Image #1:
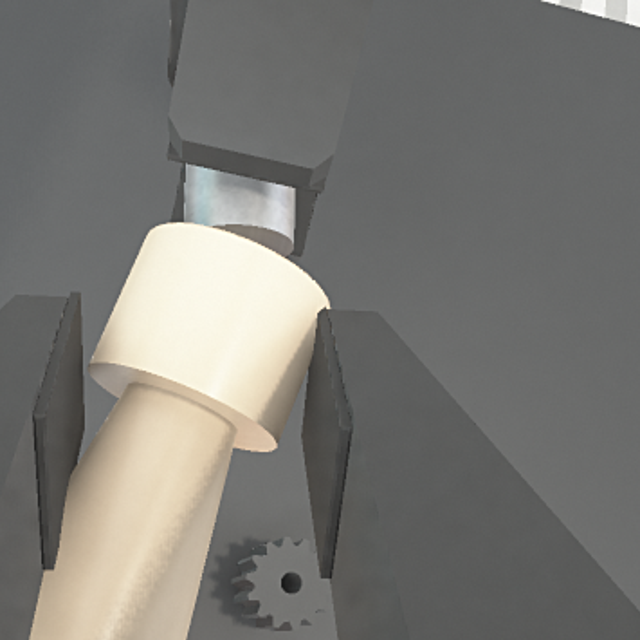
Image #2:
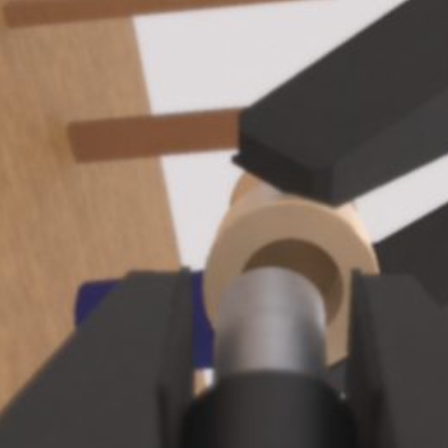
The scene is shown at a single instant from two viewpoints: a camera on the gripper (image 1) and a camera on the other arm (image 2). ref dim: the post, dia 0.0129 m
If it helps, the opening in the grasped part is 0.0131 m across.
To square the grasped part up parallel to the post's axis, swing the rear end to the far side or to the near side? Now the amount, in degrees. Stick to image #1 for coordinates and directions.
2 degrees to the far side

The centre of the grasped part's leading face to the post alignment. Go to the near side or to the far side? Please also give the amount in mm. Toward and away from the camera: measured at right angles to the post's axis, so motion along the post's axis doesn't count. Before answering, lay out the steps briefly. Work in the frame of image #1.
Image #1: leading end at (238, 275), post at (238, 246)
Image #2: leading end at (291, 290), post at (270, 312)
Let g be the gap along the axis, d the offset away from image #1's camera, and s the offset to the right in image #1
s ≈ 0.2 mm
In image #1 it looks 3.3 mm out along the axis: 0.93 g + 0.36 d = 3.3
In image #2 it looks 2.5 mm across the axis (right is positive): -1.0 d + 0.04 s = 2.5
Solving: g = 4.5 mm, d = -2.5 mm
Final answer: 2.5 mm to the far side

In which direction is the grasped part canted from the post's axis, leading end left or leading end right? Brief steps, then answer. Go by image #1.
Leading end at (238, 275)
30 mm back along its center line: (133, 523)
If it were straight, that would be at (230, 544)
The difference has a component of 96.9 px left
At about 9.41 px/mm, that's 96.9 / 9.41 = 10.3 mm
Its rear end leans asin(10.3 / 30) = 20° that way, so its leading end points right
Final answer: Right

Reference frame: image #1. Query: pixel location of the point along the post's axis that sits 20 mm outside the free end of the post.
(233, 415)

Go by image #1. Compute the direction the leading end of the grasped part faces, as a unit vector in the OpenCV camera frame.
[0.37, -0.91, 0.21]

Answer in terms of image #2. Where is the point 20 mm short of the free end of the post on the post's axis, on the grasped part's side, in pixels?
(271, 223)

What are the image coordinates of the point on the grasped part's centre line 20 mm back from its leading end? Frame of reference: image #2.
(292, 252)

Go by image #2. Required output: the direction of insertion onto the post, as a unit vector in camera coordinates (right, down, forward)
[0.03, 0.66, -0.75]

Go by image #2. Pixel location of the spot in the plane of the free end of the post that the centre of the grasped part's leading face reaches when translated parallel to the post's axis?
(291, 312)

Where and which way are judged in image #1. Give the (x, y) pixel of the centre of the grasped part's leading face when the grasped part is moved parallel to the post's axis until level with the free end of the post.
(240, 237)
